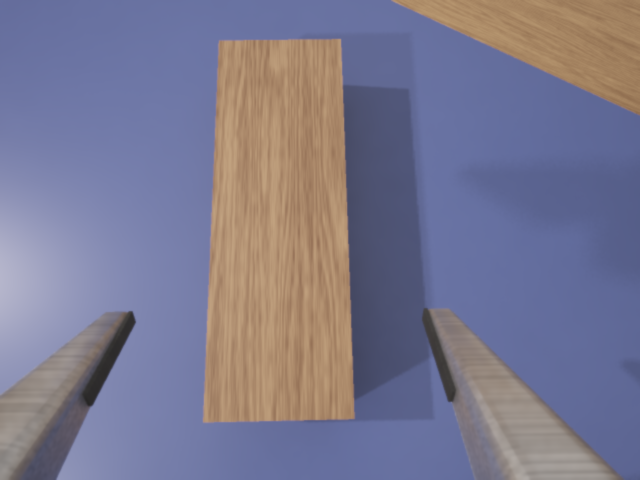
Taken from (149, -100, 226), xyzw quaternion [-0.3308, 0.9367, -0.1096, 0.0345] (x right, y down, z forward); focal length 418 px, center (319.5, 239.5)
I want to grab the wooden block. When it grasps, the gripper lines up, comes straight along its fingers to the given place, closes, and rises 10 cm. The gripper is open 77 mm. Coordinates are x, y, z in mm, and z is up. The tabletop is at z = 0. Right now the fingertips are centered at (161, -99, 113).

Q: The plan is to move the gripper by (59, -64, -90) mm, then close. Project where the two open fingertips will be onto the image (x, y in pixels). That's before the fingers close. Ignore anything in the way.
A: (213, 156) and (360, 155)

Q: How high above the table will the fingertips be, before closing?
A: 23 mm

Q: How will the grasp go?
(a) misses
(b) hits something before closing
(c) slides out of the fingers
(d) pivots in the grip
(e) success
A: e

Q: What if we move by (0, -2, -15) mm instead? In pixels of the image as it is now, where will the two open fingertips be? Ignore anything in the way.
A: (161, 313) and (414, 311)

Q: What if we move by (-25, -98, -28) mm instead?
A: (404, 151) and (613, 150)

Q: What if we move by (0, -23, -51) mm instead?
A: (229, 277) and (423, 276)
